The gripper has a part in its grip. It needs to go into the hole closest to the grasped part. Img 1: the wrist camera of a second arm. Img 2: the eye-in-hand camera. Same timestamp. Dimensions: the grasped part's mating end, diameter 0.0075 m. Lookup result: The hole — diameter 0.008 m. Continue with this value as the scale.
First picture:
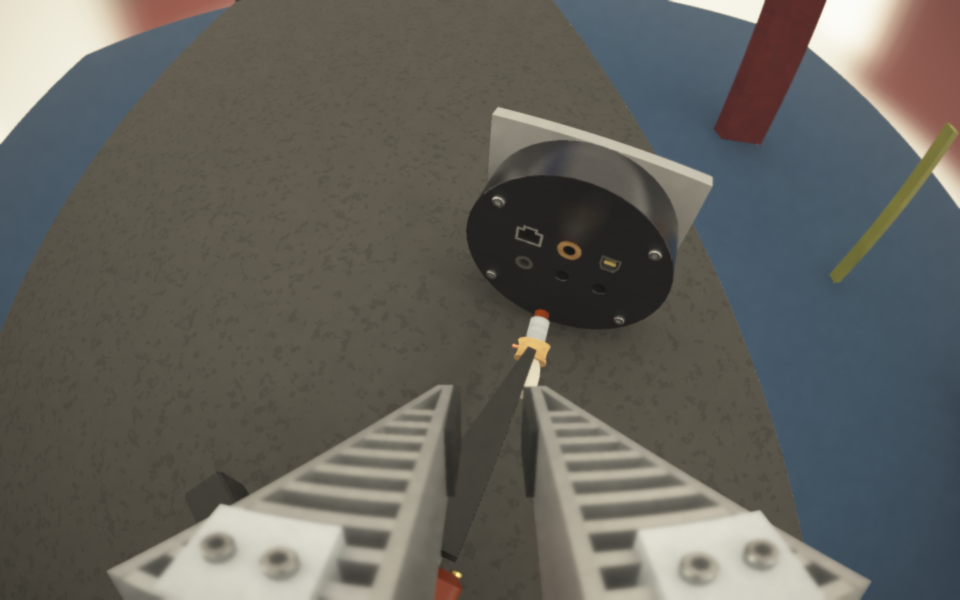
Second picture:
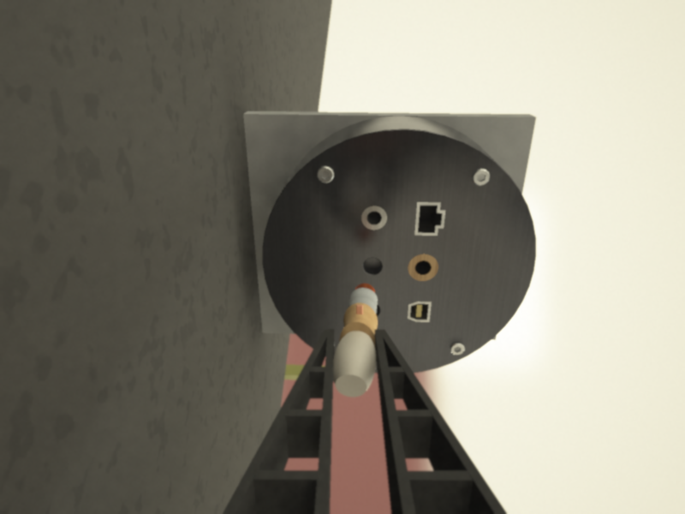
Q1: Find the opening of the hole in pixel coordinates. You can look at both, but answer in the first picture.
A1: (561, 275)

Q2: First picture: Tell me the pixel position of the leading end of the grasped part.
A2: (542, 313)

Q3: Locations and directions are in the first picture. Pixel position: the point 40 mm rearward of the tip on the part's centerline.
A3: (524, 382)

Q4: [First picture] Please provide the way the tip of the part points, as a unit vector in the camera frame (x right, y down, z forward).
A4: [0.28, -0.83, 0.49]

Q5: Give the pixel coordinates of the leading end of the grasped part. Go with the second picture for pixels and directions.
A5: (365, 290)

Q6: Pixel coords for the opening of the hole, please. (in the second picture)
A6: (372, 266)

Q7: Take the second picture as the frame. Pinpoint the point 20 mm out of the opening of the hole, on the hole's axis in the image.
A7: (373, 289)

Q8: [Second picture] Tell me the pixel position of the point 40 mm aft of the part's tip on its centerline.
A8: (353, 368)

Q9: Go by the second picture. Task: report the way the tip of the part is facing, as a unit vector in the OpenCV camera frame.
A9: [0.13, -0.53, 0.84]

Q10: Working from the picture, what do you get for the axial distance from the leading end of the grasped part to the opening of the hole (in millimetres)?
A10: 25.9 mm

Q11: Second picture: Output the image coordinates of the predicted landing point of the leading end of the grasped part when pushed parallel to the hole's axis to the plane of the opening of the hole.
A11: (365, 260)

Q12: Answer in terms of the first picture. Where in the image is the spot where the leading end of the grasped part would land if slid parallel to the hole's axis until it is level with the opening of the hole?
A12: (555, 277)

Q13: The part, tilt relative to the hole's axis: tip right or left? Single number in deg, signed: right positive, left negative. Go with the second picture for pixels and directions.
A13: 5

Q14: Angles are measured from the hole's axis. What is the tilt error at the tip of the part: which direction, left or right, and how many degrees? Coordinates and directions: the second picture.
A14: Right, 5°

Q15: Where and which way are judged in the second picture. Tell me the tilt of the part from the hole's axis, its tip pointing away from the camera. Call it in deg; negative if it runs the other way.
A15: -6

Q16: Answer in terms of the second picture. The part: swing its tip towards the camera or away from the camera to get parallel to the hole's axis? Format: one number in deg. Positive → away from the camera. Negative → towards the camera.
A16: 6

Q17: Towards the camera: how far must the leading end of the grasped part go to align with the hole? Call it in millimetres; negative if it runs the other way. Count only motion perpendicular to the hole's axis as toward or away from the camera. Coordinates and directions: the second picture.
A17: -2.8

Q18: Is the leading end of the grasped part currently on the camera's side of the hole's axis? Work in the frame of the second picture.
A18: Yes
